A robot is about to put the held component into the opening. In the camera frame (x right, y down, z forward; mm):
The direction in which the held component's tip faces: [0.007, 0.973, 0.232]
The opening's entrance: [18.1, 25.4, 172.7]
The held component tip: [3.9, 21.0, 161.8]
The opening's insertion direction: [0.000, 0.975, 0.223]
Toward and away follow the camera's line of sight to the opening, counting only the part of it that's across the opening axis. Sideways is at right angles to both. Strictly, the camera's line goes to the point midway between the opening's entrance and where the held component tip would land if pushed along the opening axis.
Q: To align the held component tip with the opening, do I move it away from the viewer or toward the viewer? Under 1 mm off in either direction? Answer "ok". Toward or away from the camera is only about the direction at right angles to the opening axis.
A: away
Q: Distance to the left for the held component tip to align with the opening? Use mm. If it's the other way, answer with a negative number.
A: -14
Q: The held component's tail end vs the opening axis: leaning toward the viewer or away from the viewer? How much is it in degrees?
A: 1° toward
